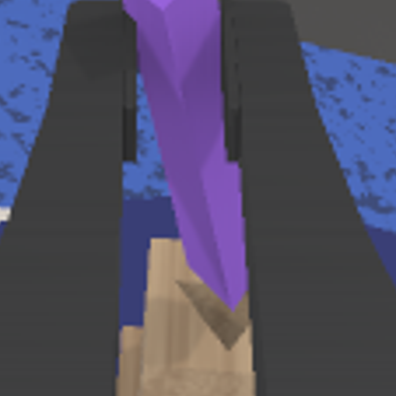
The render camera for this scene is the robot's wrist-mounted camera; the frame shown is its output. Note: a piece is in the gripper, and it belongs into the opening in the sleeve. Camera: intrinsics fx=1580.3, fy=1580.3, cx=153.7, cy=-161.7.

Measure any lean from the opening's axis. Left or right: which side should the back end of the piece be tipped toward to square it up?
Right
